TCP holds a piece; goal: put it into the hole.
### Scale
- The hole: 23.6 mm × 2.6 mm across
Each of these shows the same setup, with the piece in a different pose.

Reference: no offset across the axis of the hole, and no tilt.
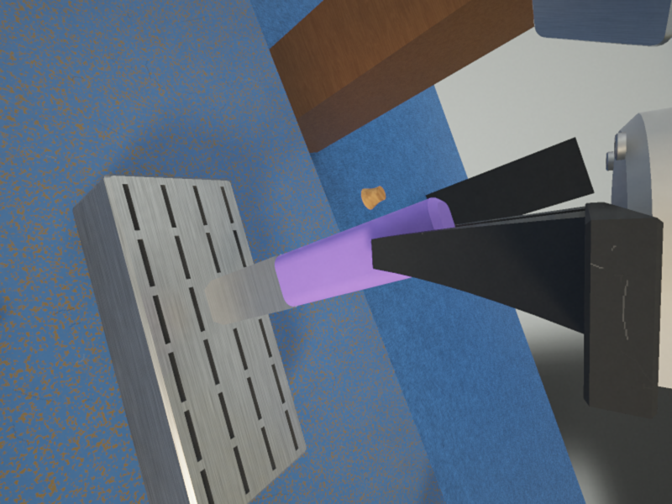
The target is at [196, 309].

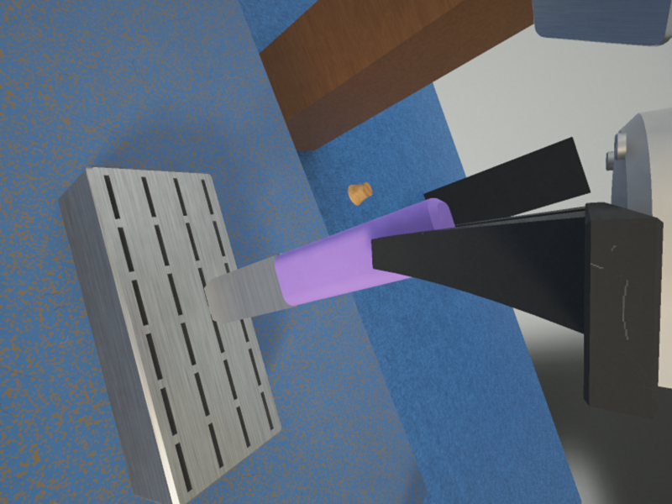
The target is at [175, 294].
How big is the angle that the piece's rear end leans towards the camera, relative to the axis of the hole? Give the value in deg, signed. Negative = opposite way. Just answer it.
0.0
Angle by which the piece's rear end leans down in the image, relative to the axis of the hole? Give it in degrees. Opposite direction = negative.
0.0
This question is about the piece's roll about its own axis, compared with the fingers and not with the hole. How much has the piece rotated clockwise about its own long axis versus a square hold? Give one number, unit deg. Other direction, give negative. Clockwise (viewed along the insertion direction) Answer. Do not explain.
0.0
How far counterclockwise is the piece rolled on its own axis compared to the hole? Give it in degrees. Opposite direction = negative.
0.0

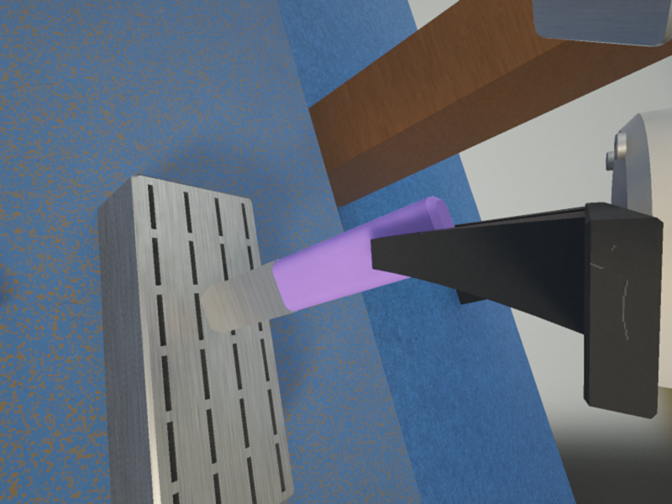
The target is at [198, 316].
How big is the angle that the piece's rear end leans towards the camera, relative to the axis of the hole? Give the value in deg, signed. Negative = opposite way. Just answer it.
-1.2
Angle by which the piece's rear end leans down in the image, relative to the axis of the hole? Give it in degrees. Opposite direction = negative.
-0.9
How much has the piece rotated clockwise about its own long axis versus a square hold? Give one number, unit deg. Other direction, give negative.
-3.5
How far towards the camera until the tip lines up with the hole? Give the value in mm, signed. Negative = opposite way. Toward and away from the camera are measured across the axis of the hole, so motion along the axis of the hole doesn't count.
0.0
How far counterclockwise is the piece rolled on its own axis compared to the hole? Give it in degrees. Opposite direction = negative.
14.5

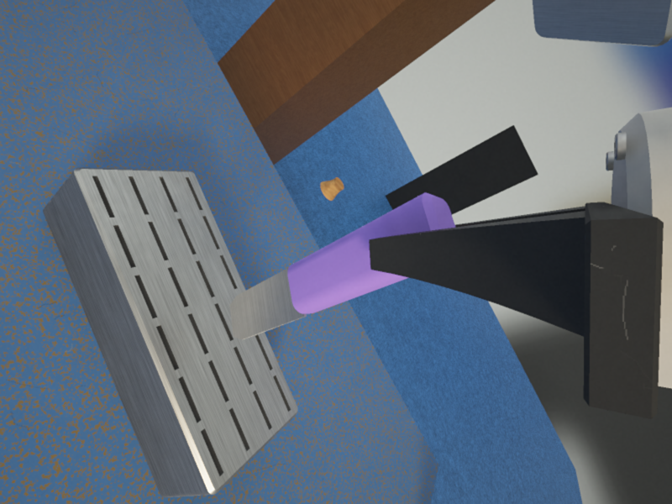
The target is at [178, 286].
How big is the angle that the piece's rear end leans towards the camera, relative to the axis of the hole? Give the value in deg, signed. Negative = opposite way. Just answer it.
9.3
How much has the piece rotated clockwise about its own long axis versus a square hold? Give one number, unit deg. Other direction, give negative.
14.1
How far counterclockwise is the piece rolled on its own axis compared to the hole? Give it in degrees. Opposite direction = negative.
-18.8

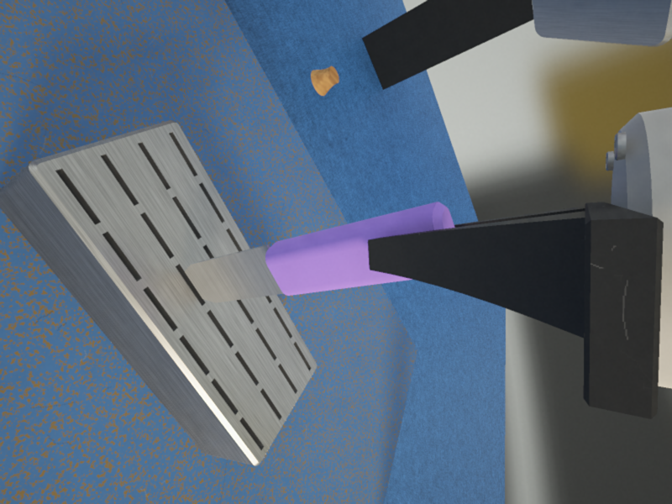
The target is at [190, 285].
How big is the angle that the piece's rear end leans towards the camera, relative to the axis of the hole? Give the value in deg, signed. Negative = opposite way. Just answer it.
0.1
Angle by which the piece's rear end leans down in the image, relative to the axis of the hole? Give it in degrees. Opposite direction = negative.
0.2
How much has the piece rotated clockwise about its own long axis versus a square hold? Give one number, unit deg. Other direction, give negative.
-24.0
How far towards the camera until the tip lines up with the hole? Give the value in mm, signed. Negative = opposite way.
0.2
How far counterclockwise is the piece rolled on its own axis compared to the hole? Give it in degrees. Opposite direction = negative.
0.0

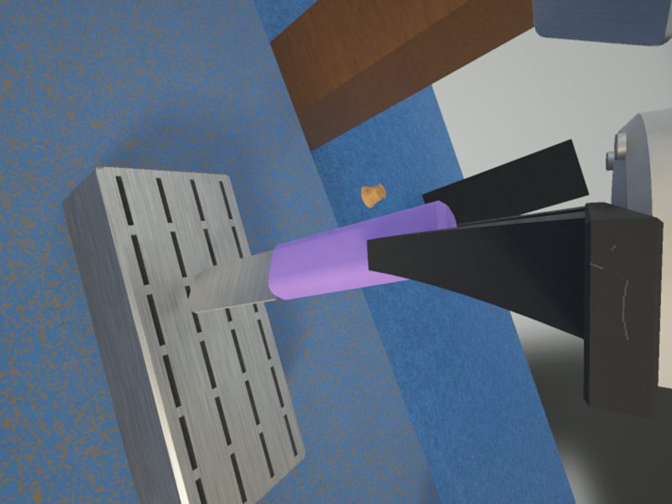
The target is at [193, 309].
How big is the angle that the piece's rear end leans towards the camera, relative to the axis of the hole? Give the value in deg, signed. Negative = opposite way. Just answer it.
-3.3
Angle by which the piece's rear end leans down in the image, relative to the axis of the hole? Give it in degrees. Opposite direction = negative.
3.9
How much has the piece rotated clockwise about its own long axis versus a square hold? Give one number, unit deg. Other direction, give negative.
32.0
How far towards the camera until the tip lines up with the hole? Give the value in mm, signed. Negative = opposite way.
-1.6
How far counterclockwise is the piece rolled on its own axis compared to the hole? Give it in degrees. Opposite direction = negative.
-31.8

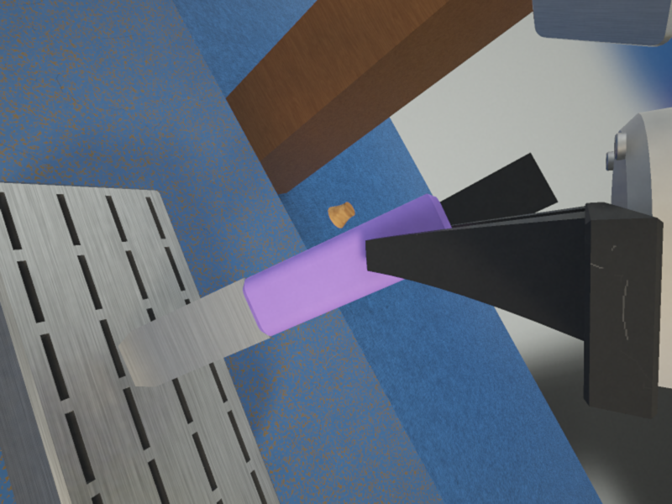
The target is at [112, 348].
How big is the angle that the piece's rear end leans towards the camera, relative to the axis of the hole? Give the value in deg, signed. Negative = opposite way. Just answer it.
-18.9
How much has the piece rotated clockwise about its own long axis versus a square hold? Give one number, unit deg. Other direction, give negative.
-6.3
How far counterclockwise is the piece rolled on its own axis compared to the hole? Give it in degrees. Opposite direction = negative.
6.3

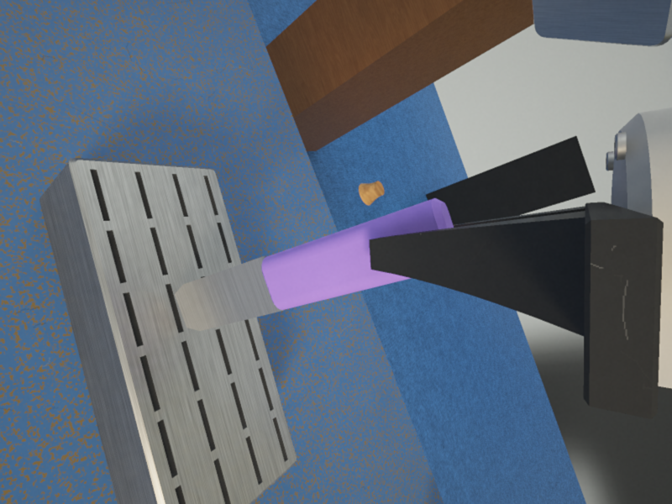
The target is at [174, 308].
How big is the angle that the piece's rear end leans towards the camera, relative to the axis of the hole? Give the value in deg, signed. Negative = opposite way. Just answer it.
-7.6
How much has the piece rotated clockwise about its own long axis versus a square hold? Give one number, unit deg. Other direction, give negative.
-5.8
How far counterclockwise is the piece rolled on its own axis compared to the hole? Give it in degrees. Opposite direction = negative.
5.8
